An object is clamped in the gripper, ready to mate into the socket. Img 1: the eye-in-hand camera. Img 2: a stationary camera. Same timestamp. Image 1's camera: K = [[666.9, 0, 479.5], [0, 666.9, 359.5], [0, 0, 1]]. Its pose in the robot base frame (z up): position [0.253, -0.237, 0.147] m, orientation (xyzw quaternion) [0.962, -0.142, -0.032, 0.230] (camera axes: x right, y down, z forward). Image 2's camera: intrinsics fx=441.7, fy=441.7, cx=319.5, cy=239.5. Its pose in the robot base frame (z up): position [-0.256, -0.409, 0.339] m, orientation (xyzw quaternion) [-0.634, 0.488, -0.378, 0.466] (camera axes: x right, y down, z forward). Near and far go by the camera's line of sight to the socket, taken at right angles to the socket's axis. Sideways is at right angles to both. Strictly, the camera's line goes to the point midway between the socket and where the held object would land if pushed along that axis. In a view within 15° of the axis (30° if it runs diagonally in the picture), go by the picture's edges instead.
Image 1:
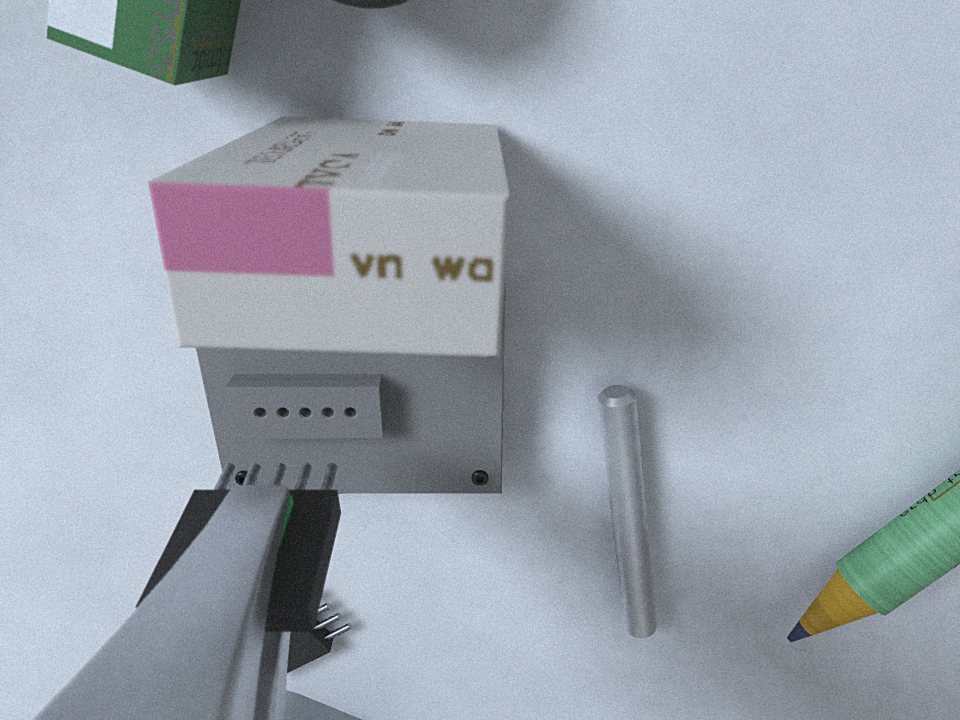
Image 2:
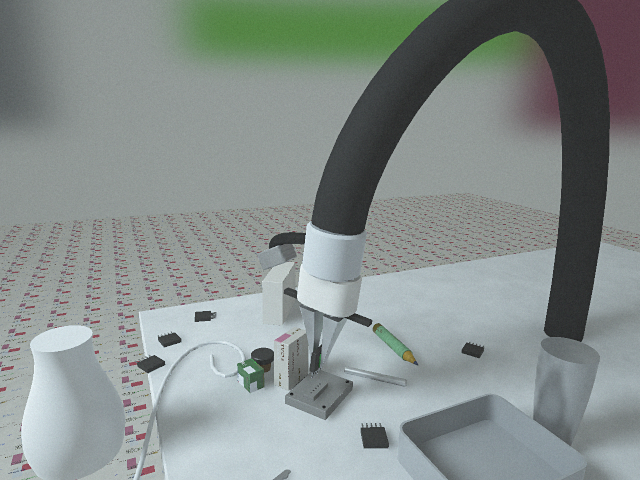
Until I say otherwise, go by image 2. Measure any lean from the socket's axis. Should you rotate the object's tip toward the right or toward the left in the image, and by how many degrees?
Toward the right, 6°
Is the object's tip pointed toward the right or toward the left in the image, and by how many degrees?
Toward the left, 6°
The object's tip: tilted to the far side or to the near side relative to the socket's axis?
far side
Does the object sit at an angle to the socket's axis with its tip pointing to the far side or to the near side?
far side
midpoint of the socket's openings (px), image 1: (305, 413)
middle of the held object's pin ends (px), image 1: (281, 466)
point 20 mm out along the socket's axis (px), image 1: (282, 465)
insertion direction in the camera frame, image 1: [0.00, -0.45, 0.89]
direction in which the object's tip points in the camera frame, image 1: [0.00, -0.55, 0.84]
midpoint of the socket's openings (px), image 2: (316, 388)
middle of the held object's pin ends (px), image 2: (316, 373)
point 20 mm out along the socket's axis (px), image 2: (316, 373)
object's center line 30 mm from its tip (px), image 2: (319, 352)
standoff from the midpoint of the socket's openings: 20.4 mm
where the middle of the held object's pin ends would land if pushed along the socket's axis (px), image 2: (316, 388)
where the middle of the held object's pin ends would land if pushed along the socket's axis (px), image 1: (305, 413)
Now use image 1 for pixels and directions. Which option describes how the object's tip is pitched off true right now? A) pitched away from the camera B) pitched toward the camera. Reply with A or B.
B
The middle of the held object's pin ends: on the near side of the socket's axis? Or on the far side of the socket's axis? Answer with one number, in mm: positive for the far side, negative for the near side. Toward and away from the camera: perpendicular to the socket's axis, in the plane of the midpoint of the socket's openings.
0.1
